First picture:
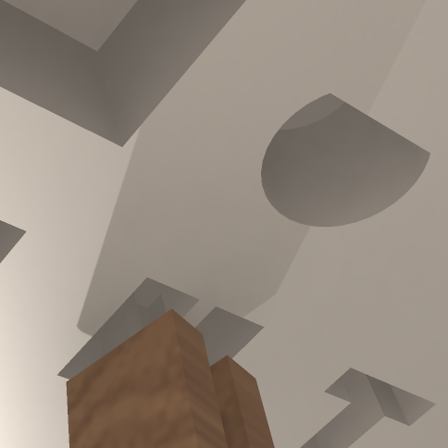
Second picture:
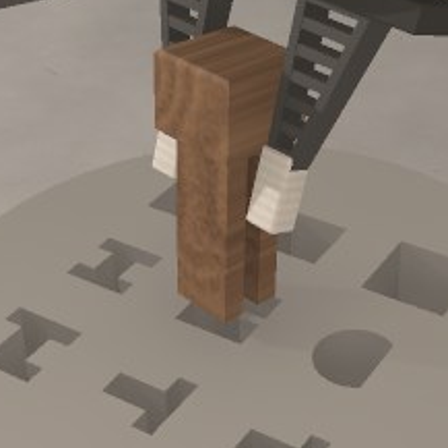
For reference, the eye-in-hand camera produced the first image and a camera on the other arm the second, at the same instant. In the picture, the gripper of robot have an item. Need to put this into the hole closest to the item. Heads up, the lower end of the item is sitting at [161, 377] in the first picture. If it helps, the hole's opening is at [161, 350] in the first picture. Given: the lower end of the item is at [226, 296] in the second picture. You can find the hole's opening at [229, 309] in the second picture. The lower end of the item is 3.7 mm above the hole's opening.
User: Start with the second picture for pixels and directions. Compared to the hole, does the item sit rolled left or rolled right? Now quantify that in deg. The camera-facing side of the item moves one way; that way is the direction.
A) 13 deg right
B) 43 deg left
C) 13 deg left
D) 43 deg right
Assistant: C
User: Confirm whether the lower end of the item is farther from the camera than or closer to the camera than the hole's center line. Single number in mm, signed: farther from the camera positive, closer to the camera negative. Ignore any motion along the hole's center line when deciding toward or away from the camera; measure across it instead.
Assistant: 1
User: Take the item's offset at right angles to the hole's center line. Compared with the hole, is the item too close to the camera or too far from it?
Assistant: Too far
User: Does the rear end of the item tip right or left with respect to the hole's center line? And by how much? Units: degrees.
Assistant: 4 deg right
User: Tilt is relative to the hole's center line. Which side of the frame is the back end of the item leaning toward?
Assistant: Right
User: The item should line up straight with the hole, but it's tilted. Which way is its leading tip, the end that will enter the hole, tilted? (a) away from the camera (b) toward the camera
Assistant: b
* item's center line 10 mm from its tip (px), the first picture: [171, 440]
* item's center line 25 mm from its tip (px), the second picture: [228, 210]
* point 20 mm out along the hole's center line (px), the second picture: [225, 245]
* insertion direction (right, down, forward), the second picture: [0.00, 0.80, 0.60]
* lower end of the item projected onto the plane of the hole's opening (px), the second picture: [226, 307]
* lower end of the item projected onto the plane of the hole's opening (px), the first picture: [156, 354]
